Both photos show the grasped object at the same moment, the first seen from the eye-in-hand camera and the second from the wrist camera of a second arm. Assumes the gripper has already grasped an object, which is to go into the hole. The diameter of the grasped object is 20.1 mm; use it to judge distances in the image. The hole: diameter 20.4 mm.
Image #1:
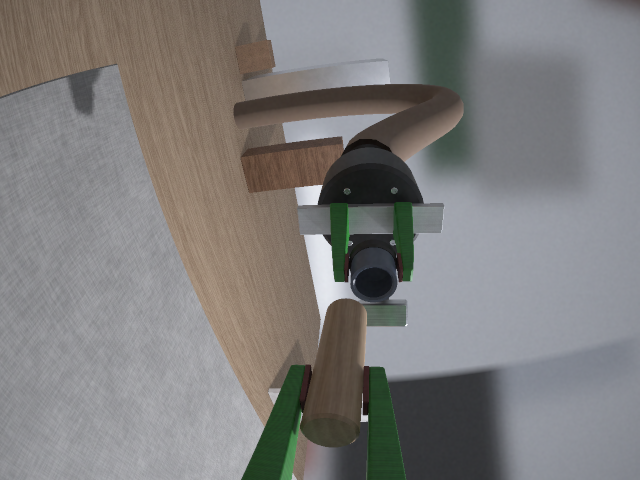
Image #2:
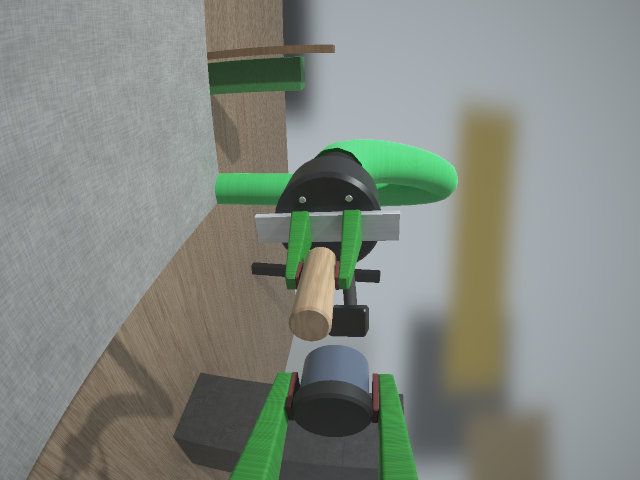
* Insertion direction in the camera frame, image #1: [0.11, -0.49, 0.87]
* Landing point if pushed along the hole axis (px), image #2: (302, 366)
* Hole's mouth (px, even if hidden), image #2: (336, 367)
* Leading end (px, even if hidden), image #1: (346, 314)
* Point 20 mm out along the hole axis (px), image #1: (374, 307)
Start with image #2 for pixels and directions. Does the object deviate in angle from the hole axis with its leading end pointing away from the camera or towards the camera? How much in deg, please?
6.5° towards
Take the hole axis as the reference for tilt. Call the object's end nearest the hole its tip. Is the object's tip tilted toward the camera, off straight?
Yes.
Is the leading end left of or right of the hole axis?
Left
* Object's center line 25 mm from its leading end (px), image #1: (342, 347)
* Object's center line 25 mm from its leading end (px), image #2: (314, 297)
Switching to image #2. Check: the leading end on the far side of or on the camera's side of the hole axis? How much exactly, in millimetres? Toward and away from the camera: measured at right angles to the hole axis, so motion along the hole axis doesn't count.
2.4 mm to the far side
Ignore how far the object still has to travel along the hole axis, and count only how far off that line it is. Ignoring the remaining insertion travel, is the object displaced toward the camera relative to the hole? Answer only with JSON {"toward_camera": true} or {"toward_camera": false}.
{"toward_camera": false}
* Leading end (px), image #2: (309, 326)
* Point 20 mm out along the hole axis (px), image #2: (339, 333)
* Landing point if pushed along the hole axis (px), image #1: (348, 283)
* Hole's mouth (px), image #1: (373, 284)
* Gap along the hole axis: 25.0 mm
